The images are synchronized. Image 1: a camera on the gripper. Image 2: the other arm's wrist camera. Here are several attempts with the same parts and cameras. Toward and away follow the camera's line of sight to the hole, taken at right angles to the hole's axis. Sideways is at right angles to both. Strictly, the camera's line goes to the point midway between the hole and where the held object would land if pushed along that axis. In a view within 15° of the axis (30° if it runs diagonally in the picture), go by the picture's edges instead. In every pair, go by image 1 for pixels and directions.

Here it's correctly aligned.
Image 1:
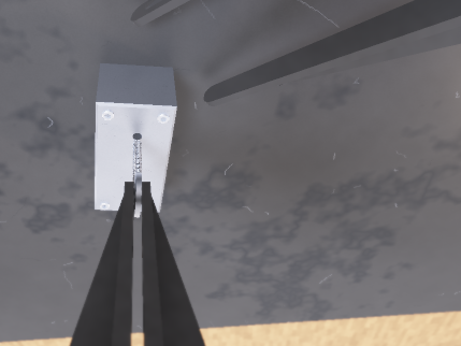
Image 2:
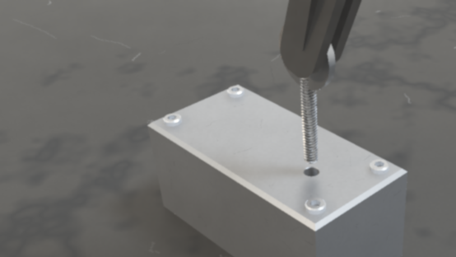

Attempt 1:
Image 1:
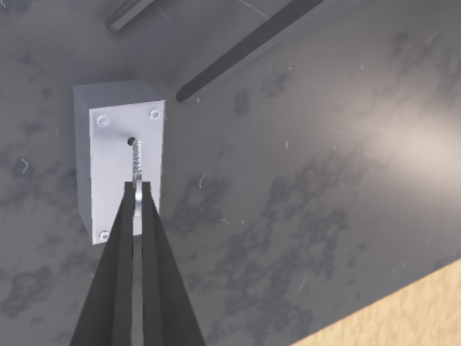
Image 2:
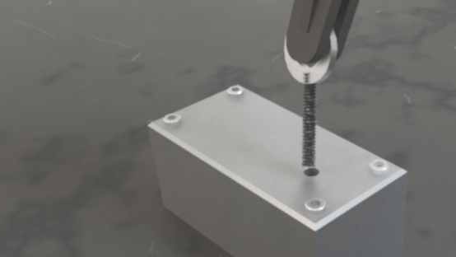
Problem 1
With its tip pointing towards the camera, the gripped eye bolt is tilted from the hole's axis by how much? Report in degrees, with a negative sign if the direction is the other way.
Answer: 2.4

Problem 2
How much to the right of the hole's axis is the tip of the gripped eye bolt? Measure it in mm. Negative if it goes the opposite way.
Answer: 1.7

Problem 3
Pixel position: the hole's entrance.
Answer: (131, 141)

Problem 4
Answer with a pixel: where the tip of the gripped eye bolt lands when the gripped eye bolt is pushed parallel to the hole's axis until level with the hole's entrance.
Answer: (135, 139)

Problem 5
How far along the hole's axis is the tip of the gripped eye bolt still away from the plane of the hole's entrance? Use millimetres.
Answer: 2.6 mm

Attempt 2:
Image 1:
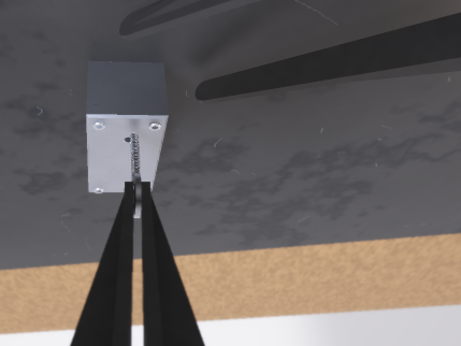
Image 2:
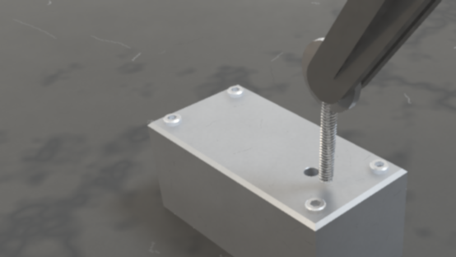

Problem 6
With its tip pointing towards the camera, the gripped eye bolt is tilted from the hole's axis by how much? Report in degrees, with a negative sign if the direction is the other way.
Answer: -4.3

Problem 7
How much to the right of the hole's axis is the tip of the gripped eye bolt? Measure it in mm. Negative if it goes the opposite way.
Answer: 2.7

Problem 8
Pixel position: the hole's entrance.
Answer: (128, 139)

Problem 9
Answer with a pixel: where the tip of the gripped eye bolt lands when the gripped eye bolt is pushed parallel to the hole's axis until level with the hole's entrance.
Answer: (134, 130)

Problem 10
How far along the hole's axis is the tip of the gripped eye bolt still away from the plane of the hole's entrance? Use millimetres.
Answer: 2.3 mm

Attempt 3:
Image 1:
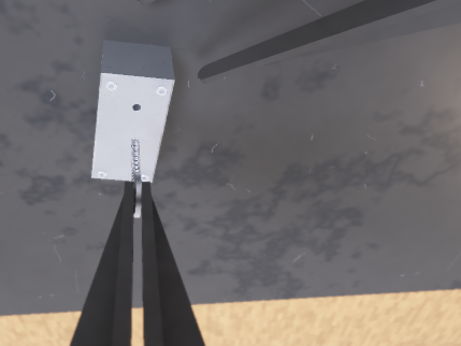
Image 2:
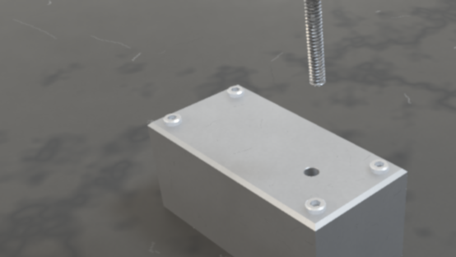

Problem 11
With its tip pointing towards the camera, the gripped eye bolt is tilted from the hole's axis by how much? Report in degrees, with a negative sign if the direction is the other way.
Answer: 1.6

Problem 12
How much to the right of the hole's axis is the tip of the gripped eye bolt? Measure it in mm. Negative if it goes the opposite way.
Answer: -1.1

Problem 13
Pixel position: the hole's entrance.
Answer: (136, 107)

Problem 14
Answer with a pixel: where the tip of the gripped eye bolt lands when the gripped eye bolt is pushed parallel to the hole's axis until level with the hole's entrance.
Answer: (134, 104)

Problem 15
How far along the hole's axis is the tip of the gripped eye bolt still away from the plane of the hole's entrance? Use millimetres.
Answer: 27.0 mm

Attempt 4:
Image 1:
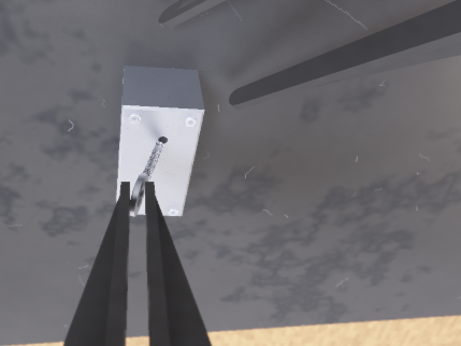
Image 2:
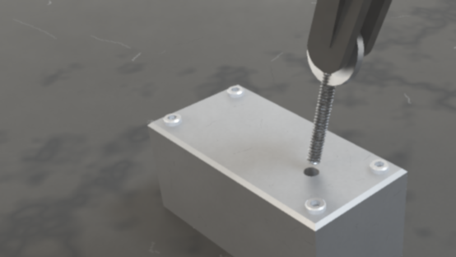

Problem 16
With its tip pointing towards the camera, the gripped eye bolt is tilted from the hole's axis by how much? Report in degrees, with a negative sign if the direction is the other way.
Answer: -1.5

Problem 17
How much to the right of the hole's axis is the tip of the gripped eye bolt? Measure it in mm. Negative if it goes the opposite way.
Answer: -1.5

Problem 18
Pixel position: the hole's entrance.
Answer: (162, 140)

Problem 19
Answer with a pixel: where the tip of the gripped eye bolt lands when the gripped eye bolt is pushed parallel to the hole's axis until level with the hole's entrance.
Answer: (159, 141)

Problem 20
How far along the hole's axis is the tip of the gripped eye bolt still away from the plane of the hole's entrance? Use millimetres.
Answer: 2.1 mm
